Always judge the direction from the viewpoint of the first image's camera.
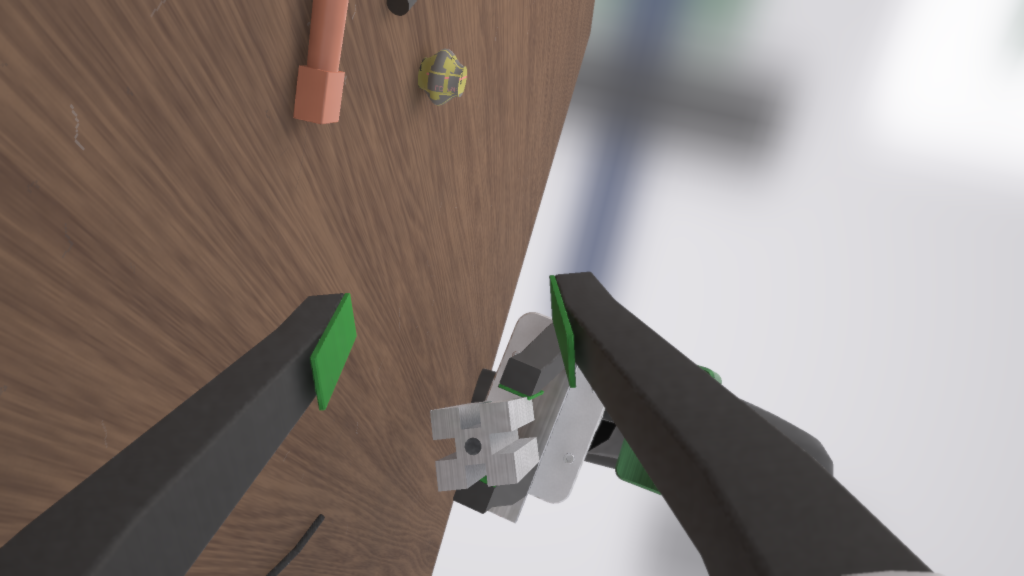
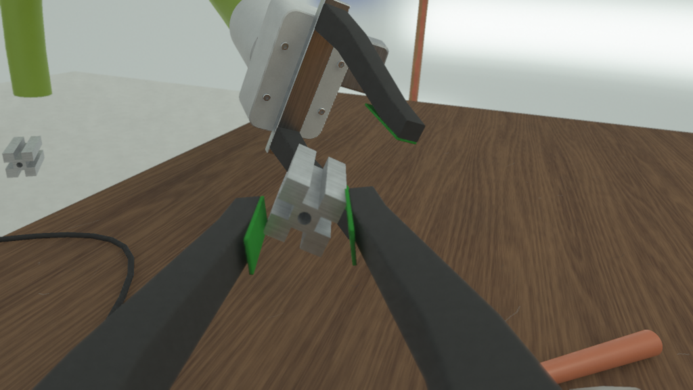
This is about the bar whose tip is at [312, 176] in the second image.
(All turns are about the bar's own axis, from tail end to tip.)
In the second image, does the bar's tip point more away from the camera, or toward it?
away
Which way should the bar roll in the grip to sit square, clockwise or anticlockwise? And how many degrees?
clockwise, 29 deg
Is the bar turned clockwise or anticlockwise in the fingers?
anticlockwise
